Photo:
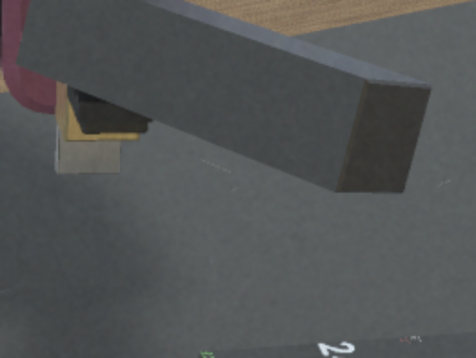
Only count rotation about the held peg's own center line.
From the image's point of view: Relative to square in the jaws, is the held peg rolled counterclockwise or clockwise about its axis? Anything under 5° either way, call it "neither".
Clockwise
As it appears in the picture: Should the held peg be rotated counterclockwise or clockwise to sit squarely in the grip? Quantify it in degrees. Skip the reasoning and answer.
Counterclockwise, 15°
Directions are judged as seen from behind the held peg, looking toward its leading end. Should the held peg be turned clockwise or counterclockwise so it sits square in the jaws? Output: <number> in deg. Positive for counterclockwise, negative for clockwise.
-15
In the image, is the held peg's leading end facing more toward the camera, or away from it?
Toward
